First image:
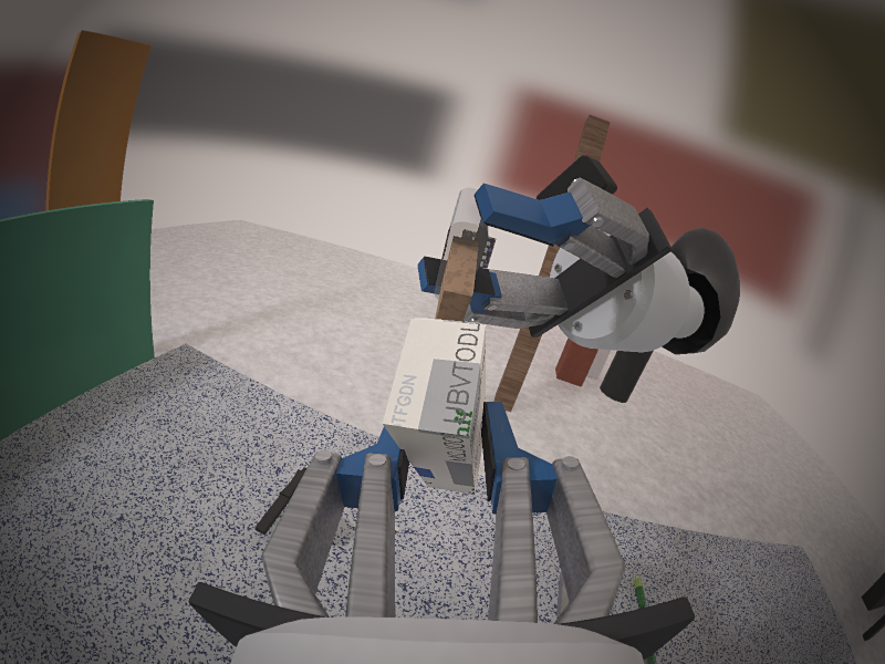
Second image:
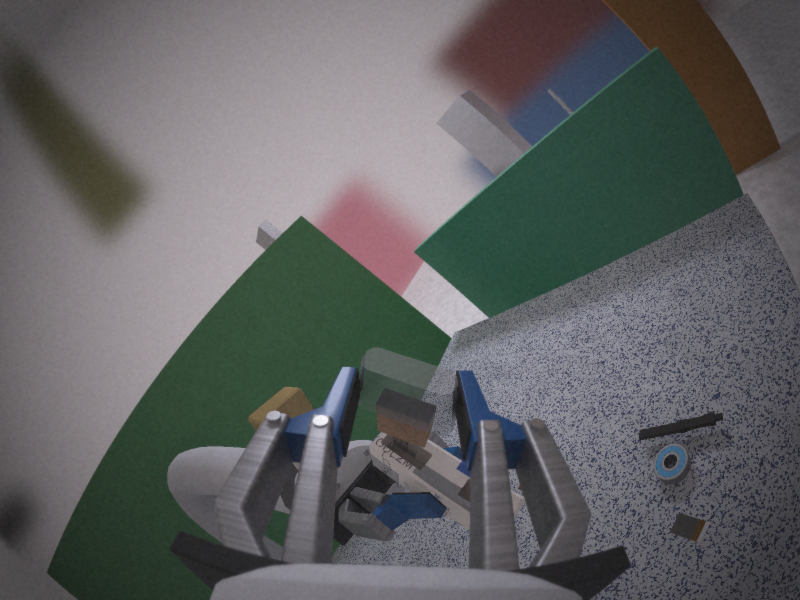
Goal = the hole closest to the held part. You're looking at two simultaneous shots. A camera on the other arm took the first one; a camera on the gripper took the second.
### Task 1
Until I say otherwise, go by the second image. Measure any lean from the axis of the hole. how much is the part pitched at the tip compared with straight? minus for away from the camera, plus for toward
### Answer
+2°
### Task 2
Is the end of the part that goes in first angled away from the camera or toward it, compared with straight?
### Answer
toward
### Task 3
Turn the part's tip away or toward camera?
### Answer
away
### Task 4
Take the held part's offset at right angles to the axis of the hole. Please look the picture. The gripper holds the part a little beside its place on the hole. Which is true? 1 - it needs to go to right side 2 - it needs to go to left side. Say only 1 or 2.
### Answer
1
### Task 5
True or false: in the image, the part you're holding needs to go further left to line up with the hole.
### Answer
False
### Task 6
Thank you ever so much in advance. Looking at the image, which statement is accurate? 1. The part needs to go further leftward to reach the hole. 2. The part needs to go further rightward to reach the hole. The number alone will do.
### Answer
2
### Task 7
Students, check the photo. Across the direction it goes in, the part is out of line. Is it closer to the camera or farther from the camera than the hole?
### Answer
Farther
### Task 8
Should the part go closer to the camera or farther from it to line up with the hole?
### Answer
Closer
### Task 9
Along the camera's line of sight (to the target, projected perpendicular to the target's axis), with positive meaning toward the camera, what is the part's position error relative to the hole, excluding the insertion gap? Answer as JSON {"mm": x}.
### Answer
{"mm": -4.7}
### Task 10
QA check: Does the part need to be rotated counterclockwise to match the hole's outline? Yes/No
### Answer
No
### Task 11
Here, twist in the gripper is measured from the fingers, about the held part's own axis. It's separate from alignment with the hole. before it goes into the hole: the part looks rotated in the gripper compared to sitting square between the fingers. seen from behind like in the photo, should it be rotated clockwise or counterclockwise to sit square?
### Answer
counterclockwise
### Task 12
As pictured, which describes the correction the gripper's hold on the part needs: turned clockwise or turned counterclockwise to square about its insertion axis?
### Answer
It needs to be turned counterclockwise.
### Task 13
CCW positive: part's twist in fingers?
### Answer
-20°
